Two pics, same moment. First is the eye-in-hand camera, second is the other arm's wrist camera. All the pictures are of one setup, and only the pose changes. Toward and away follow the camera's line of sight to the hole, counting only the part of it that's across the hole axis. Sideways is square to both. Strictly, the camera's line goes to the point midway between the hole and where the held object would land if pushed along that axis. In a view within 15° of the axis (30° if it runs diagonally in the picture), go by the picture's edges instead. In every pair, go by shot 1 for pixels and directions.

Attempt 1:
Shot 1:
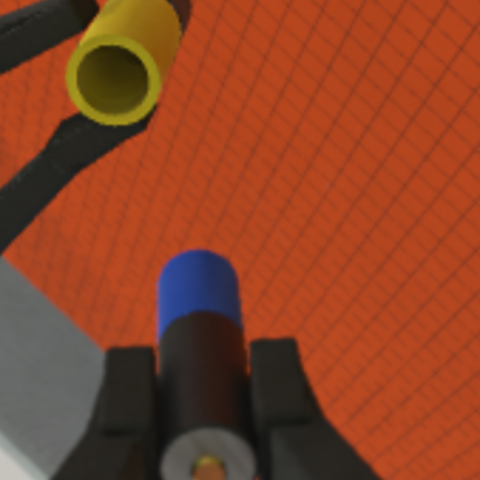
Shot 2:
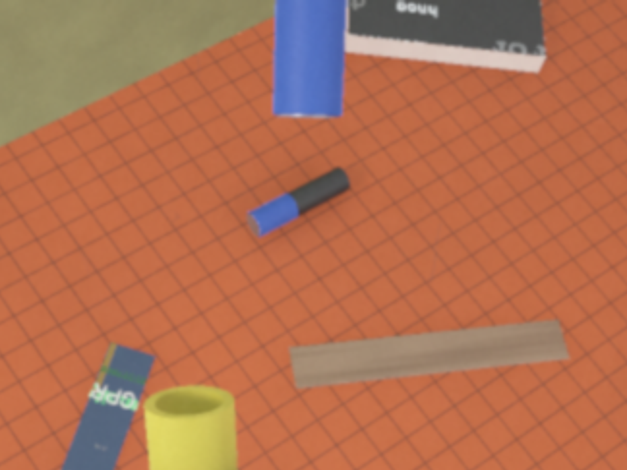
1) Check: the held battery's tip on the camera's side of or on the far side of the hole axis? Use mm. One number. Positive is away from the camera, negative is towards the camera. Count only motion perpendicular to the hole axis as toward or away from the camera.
7
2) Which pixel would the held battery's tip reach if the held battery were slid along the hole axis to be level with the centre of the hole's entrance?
(225, 171)

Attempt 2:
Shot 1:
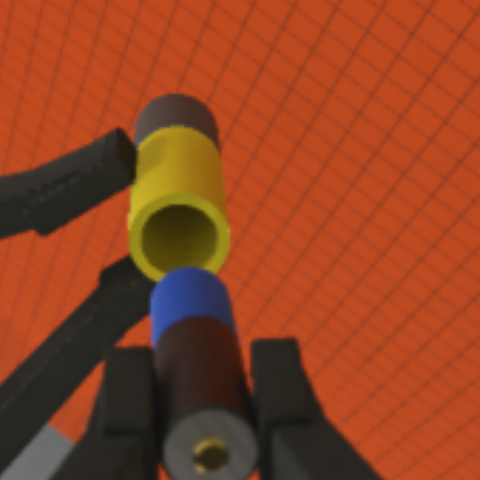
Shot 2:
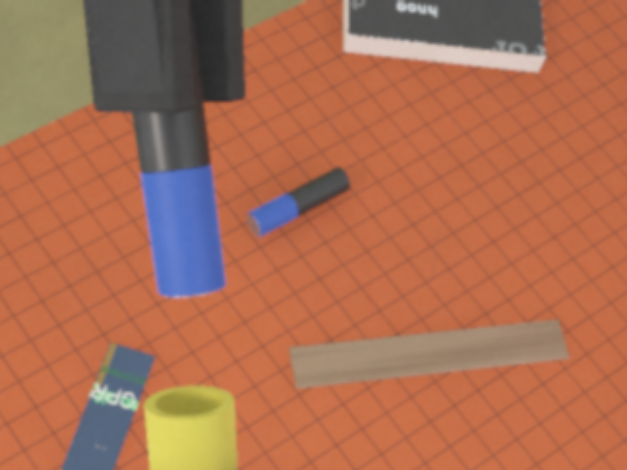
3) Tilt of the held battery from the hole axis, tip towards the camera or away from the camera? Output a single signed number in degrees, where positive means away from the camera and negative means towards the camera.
6
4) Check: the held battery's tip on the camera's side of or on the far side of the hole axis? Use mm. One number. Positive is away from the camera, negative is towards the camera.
1
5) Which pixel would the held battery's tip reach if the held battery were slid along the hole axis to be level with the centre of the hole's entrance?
(188, 248)

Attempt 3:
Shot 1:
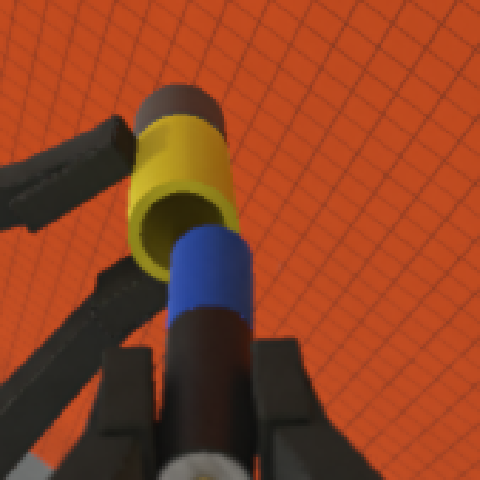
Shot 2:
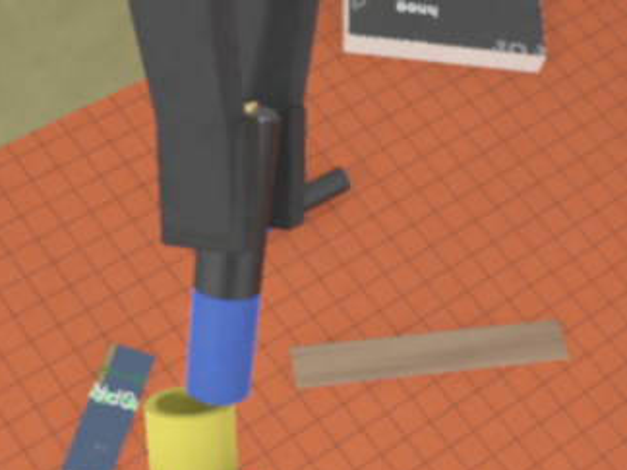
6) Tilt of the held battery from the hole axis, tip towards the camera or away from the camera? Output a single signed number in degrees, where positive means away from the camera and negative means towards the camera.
-10
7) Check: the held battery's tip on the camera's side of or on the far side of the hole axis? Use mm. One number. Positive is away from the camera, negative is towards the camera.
3
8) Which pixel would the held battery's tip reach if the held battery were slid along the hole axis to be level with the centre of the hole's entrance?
(212, 255)

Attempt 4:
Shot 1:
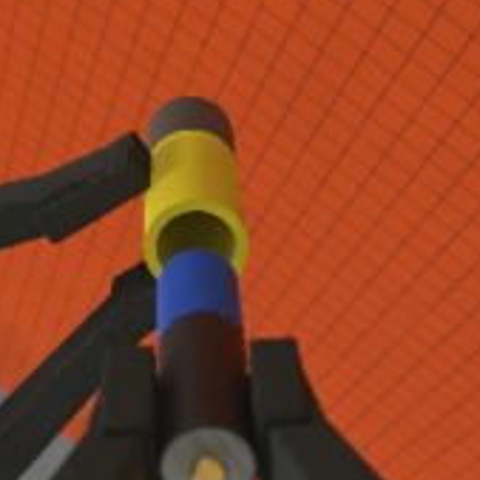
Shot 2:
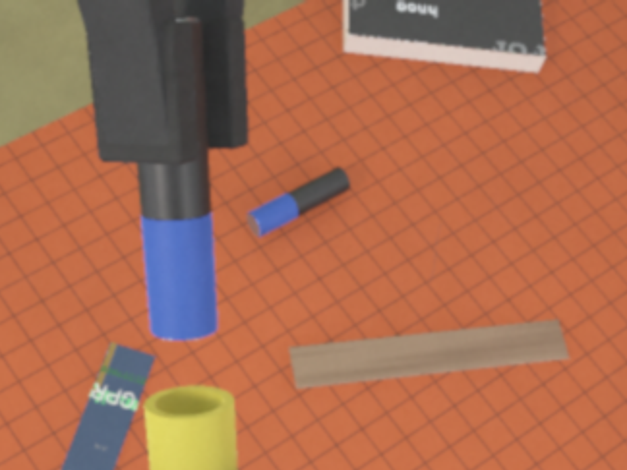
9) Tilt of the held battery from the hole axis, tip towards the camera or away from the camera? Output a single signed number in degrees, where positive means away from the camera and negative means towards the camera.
0
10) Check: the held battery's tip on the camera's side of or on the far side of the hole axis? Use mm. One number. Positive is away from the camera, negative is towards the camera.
0
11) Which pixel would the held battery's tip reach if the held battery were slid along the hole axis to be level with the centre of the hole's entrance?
(196, 248)

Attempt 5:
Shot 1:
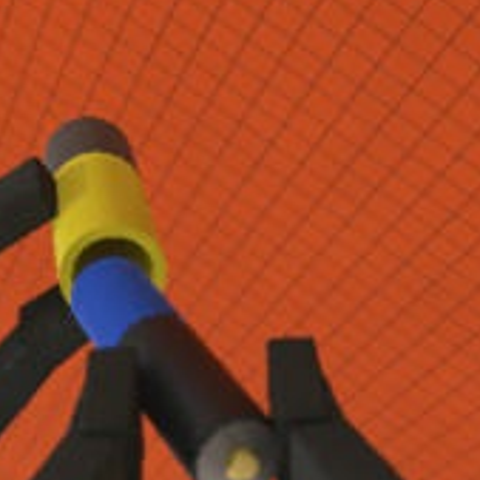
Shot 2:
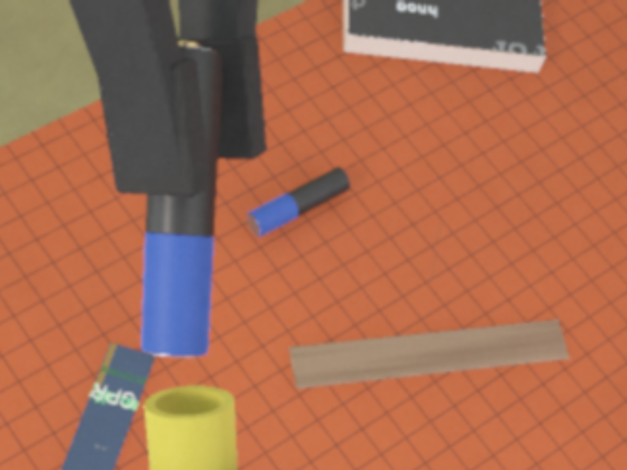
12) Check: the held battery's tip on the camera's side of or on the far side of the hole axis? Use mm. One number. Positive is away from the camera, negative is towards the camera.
-1
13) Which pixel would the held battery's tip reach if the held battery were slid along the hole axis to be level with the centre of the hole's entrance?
(103, 266)

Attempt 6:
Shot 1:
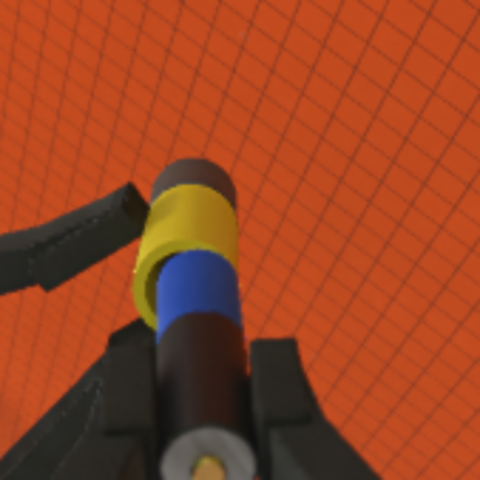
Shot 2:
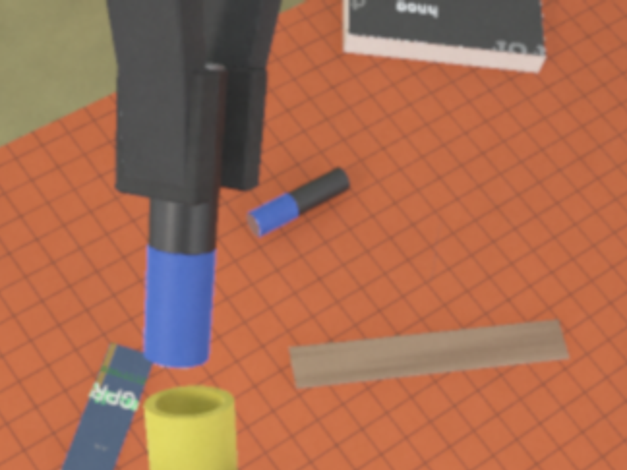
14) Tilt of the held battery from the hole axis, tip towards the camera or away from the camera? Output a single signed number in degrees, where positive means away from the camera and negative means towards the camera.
-6
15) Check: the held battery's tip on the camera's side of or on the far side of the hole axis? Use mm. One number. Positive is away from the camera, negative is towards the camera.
-3
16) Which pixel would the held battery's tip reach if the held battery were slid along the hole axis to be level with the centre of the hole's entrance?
(199, 269)
